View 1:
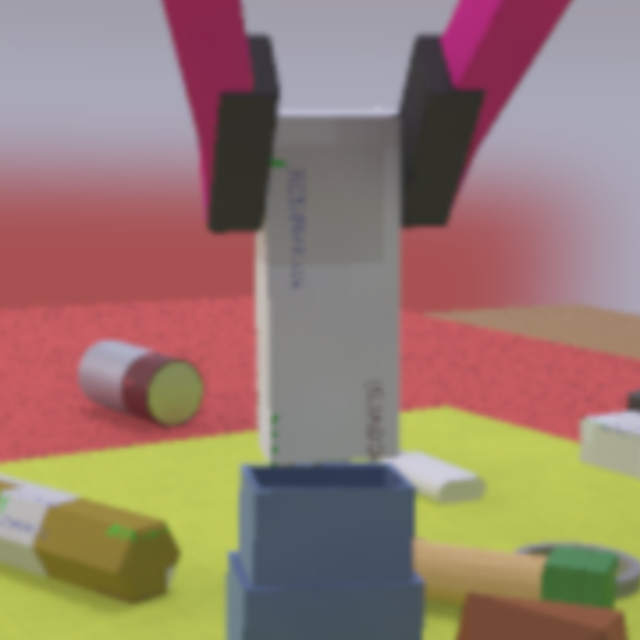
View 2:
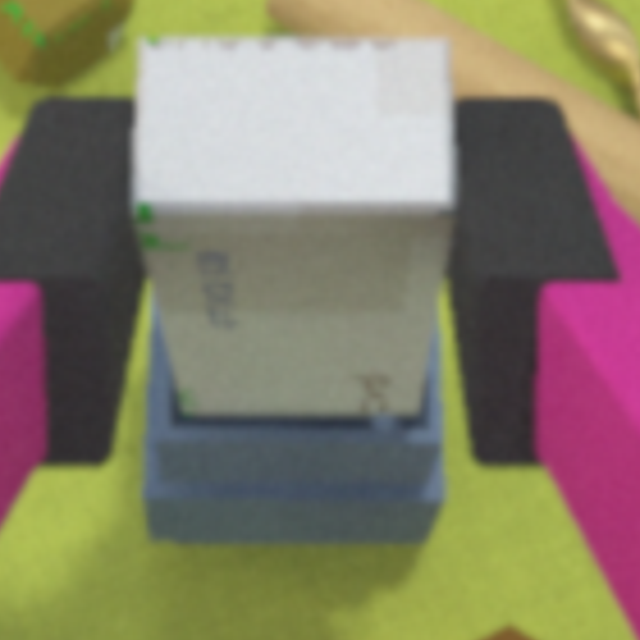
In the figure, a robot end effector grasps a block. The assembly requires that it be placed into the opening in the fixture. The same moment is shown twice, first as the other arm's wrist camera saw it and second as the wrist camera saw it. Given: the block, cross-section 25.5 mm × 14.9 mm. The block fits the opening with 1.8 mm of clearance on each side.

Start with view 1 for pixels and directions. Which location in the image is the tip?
[328, 452]
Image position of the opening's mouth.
[326, 475]
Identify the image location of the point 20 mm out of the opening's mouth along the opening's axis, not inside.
[328, 377]
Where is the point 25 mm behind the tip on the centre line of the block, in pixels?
[327, 329]
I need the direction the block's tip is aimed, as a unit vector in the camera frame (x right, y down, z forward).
[0.00, 0.98, 0.19]
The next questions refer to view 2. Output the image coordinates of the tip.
[301, 346]
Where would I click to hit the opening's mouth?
[300, 347]
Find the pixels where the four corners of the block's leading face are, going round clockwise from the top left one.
[193, 286], [409, 286], [412, 408], [190, 408]
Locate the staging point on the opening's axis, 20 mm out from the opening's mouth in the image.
[306, 289]
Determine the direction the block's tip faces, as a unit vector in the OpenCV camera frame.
[0.00, 0.47, 0.88]
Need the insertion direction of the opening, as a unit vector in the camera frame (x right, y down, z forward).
[-0.04, 0.50, 0.87]
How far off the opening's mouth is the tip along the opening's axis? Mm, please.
5.1 mm
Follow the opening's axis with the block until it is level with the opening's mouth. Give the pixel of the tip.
[299, 359]
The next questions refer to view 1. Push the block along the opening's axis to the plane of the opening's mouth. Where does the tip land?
[327, 477]
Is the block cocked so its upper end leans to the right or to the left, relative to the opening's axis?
Left
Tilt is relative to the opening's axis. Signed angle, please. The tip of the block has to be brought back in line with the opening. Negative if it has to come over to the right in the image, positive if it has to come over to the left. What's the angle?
2°
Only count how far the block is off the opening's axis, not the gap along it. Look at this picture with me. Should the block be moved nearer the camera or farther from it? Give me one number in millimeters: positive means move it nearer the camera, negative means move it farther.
-1.4 mm
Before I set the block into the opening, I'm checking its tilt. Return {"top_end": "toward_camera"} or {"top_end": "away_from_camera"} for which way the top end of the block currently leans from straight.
{"top_end": "toward_camera"}
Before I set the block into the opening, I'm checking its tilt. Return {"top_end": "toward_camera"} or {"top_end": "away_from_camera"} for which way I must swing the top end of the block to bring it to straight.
{"top_end": "away_from_camera"}
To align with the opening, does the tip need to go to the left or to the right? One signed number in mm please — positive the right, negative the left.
-0.3
